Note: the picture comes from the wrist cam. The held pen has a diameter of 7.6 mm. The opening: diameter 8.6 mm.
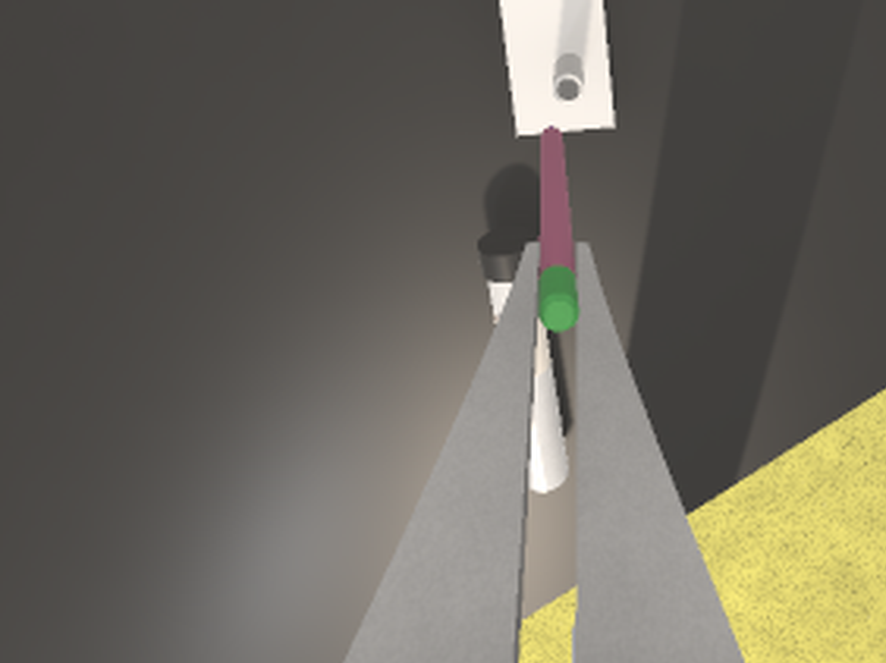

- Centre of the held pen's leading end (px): (551, 126)
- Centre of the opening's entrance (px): (568, 89)
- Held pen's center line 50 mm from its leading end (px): (553, 168)
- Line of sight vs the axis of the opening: 17°
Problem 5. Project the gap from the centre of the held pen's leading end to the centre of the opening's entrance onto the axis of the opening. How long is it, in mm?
Hard to tell from this far: about 0 to 20 mm. A closer look would settle it.
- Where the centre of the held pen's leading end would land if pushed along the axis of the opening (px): (551, 125)
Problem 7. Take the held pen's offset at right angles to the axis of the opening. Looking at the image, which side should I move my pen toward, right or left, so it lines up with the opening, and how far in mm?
Right, 5.3 mm
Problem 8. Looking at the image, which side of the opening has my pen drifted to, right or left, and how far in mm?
Left, 5.3 mm
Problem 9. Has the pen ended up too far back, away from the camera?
Yes
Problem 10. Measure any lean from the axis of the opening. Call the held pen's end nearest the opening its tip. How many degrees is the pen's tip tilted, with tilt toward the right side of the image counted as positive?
-2°
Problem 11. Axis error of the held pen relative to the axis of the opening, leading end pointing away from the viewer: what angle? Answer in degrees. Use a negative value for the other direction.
5
